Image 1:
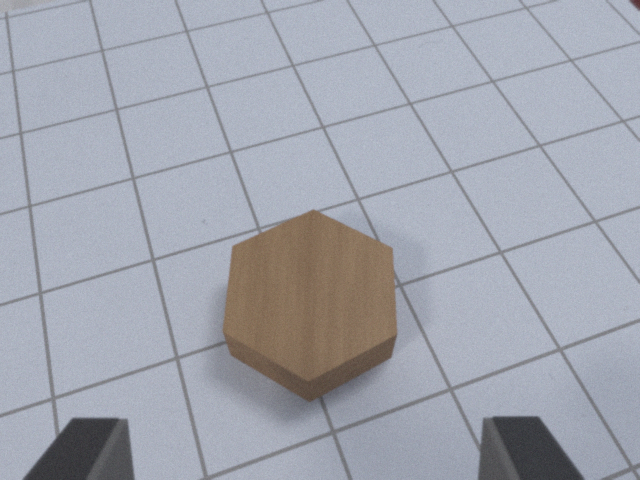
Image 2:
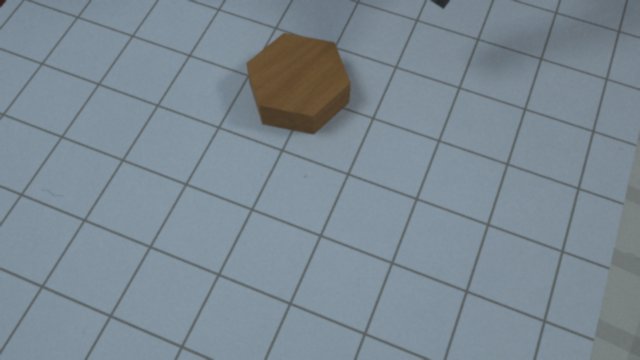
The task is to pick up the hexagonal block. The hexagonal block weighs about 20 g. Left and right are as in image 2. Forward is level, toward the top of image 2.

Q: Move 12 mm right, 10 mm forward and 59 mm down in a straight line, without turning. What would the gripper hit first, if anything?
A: The table
